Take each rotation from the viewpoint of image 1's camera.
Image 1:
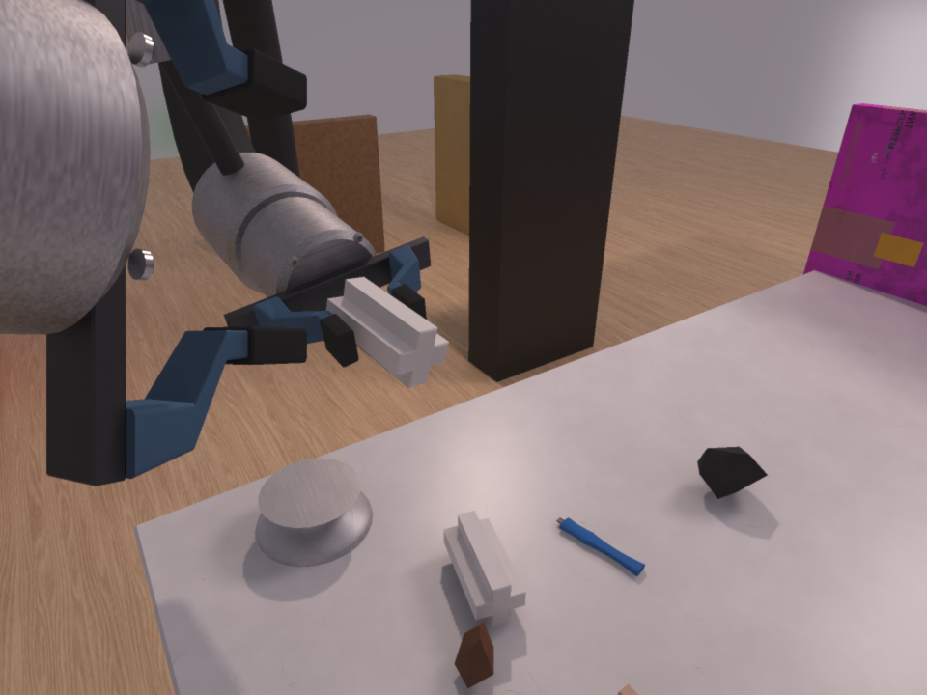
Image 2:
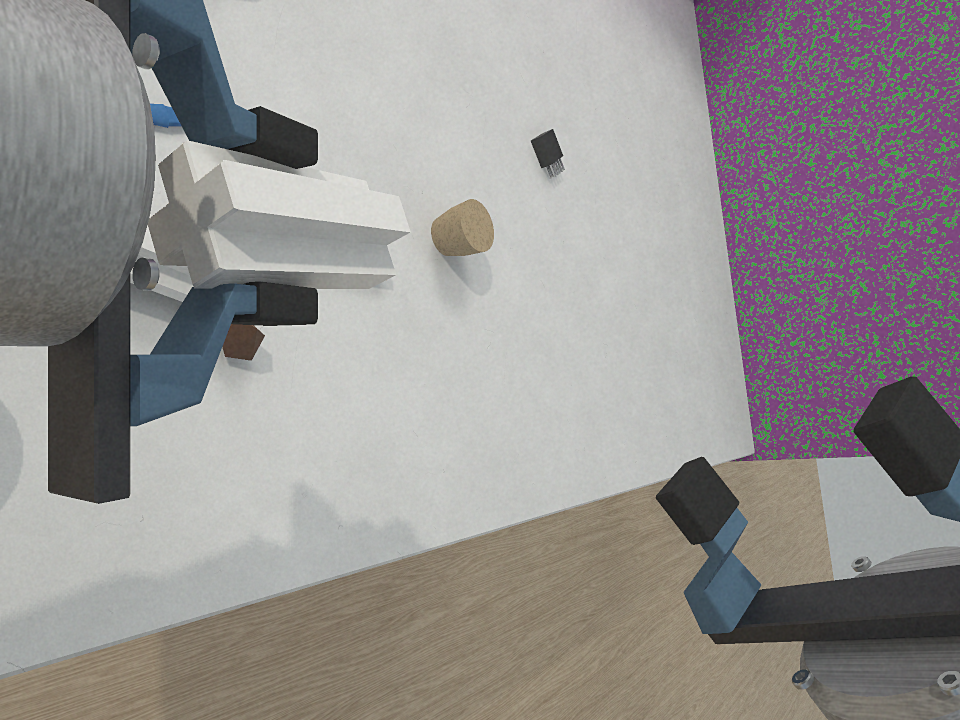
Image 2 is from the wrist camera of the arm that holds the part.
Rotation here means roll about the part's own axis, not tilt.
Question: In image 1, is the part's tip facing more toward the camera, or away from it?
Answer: toward

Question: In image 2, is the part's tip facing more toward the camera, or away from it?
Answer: away

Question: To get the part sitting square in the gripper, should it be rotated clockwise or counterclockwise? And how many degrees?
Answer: counterclockwise, 18°

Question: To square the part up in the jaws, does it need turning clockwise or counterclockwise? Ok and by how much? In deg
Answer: counterclockwise, 18°
